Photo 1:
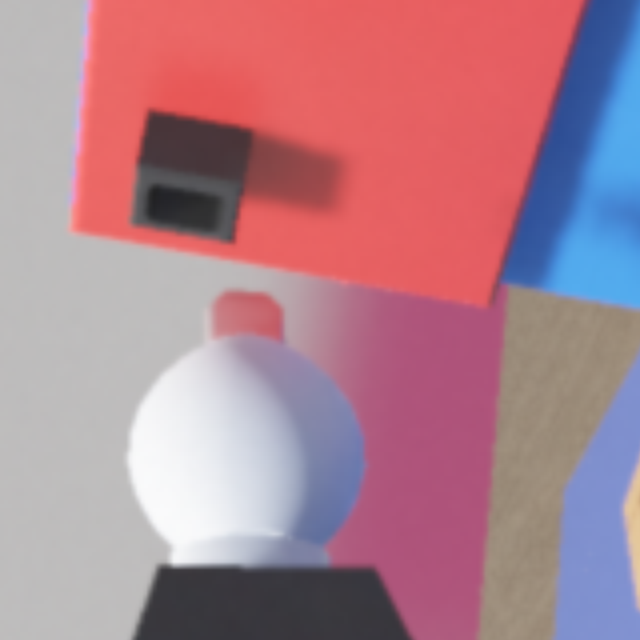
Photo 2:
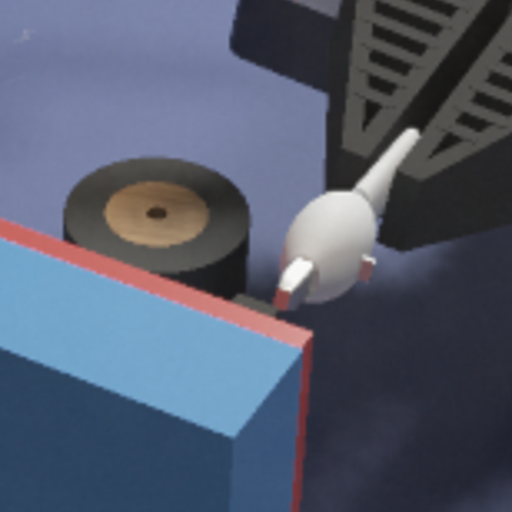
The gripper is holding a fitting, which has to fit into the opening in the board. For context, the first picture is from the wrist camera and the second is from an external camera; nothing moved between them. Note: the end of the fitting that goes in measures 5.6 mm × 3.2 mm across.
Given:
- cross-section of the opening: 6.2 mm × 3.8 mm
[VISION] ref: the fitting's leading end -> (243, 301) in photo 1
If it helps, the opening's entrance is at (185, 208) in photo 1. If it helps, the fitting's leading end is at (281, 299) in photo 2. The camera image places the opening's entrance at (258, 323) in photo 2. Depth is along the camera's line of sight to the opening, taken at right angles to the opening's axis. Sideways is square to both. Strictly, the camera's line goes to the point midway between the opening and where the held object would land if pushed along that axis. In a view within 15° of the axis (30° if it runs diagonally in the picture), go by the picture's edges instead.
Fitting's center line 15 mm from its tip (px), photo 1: (247, 445)
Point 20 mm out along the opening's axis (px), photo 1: (151, 385)
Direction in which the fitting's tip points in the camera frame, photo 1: [-0.04, -0.77, 0.64]
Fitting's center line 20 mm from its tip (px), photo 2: (340, 233)
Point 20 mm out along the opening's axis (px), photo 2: (324, 242)
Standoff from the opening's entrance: 12 mm
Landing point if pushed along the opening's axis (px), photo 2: (242, 348)
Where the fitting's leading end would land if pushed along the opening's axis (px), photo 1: (259, 198)

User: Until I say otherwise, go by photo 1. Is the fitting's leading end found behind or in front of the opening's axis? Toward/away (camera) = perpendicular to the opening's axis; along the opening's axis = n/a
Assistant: In front

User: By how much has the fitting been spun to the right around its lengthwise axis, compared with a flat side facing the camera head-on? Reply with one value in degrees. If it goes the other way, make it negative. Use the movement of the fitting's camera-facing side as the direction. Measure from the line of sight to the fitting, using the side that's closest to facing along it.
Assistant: 3

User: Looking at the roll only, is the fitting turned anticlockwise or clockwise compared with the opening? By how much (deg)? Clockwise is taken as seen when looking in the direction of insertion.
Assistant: 6° anticlockwise

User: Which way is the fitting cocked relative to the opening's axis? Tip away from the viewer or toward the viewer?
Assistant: Away

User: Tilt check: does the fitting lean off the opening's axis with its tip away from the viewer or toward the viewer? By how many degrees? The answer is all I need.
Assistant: 2° away

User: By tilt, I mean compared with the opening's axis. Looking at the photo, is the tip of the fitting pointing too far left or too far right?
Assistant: It's pointing too far left.

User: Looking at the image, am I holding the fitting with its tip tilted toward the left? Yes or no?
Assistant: Yes

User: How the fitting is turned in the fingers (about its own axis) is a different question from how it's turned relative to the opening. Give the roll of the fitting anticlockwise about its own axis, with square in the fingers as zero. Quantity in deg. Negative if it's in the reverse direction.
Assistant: 0

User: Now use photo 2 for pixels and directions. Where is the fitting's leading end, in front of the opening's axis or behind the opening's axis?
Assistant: Behind

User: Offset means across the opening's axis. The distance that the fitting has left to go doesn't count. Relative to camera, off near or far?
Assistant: Far
